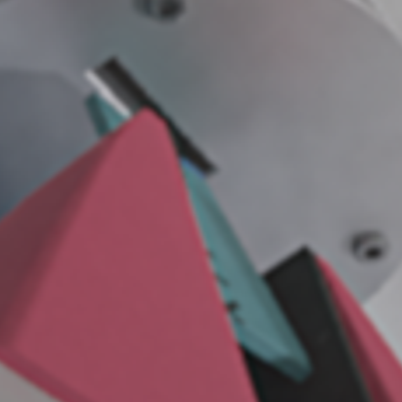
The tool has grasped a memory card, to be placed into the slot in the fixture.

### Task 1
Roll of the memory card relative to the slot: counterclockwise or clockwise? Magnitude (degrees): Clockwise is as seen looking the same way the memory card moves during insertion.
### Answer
Counterclockwise, 7°
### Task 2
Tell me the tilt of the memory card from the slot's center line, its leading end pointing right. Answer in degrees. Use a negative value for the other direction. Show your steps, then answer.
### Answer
Leading end at (144, 137)
30 mm back along its center line: (234, 318)
If it were straight, that would be at (182, 334)
The difference has a component of 54.9 px right
At about 9.31 px/mm, that's 54.9 / 9.31 = 5.9 mm
Its rear end leans asin(5.9 / 30) = 11° that way, so its leading end points left
Final answer: -11
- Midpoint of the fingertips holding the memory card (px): (196, 219)
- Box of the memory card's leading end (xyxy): [82, 89, 201, 182]
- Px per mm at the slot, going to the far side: 5.4
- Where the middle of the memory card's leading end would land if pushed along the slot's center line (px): (141, 124)
